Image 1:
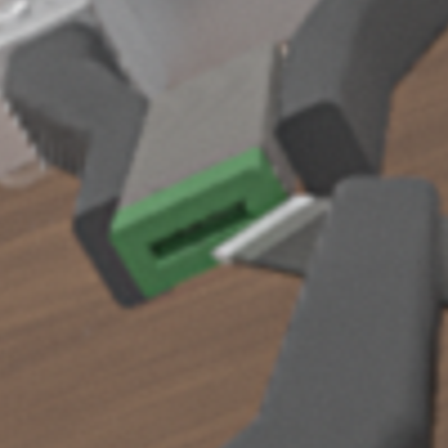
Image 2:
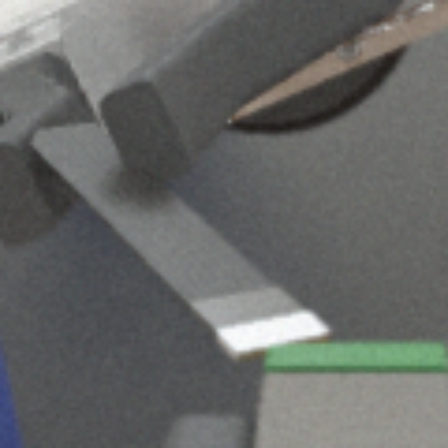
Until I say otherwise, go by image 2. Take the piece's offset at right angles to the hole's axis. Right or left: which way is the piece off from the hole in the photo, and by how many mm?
Left, 6.3 mm
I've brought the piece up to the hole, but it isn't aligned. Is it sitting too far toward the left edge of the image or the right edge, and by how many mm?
The left edge, 6.3 mm
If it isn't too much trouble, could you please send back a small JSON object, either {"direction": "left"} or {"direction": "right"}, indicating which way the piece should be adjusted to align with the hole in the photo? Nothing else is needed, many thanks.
{"direction": "right"}
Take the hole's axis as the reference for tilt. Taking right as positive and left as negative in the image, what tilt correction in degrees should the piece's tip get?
-29°
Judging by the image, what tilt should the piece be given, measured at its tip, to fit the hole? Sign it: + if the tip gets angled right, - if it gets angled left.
-29°
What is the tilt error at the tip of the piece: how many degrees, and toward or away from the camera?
5° away from the camera
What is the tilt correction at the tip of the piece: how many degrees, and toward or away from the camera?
5° toward the camera
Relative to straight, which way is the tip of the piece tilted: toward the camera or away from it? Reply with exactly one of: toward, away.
away
